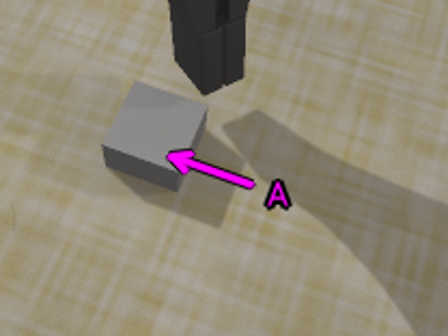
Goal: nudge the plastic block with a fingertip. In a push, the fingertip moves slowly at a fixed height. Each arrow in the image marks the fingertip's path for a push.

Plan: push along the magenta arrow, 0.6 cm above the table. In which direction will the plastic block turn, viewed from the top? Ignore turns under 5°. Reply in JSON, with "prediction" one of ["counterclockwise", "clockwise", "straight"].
{"prediction": "clockwise"}
